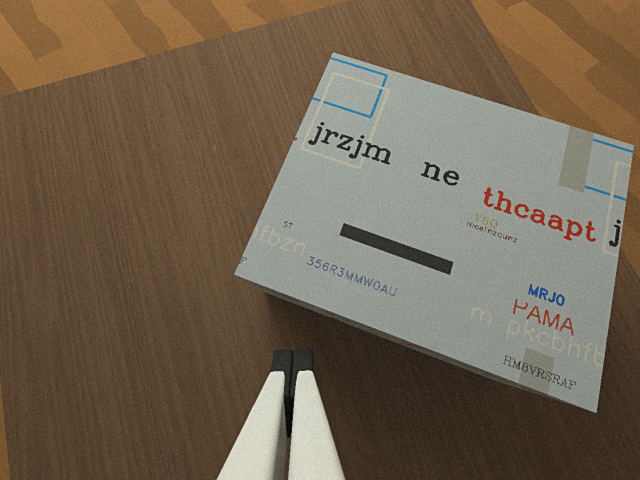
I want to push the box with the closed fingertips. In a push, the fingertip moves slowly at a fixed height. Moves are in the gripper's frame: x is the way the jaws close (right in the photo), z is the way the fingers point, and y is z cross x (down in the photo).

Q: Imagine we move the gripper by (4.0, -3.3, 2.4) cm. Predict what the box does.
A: It slides along with almost no turn.

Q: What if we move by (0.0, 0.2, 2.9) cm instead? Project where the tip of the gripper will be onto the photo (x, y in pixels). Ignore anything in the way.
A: (297, 326)

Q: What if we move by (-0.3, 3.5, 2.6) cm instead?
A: (295, 385)

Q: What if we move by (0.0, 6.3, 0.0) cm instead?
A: (300, 475)

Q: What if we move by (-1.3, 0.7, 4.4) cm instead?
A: (274, 318)
